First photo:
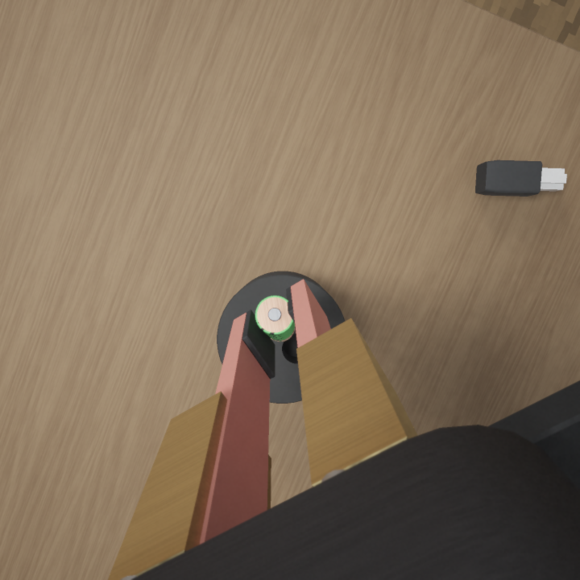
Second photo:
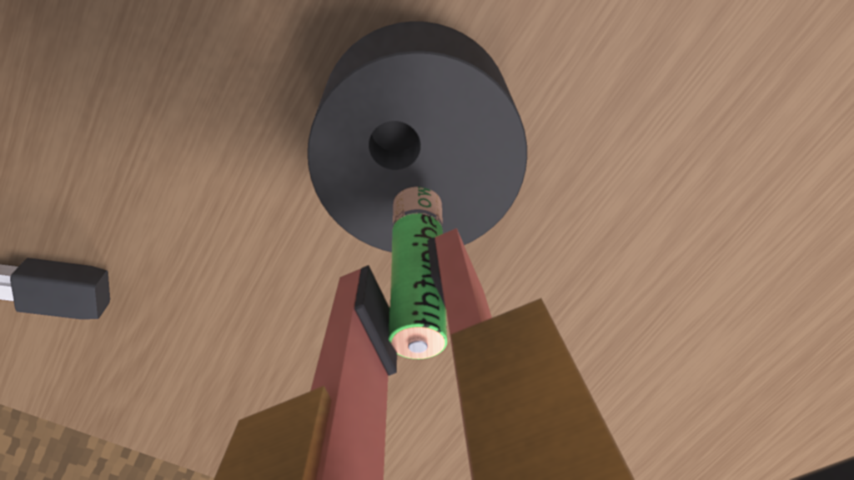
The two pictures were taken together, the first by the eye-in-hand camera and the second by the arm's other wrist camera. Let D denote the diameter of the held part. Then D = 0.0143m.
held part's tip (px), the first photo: (280, 327)
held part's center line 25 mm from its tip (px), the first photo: (277, 321)
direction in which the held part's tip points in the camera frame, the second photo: [-0.01, -0.72, 0.70]
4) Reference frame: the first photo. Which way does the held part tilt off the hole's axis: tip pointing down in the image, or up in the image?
down
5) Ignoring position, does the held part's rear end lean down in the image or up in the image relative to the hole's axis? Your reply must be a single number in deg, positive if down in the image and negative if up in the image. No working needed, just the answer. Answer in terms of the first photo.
-15
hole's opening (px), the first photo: (297, 348)
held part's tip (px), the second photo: (417, 204)
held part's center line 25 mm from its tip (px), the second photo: (417, 267)
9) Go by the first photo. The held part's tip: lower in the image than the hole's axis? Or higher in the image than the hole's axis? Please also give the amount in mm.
13 mm higher
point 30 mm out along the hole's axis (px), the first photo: (299, 364)
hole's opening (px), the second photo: (394, 145)
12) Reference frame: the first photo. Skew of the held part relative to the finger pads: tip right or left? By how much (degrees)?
12° left
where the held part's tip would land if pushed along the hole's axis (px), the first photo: (280, 323)
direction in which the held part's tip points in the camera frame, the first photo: [0.02, 0.18, 0.98]
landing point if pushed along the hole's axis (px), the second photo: (417, 188)
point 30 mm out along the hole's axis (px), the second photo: (392, 189)
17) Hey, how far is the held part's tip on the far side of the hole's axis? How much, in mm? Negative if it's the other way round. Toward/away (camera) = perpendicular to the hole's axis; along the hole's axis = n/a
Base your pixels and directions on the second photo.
+14
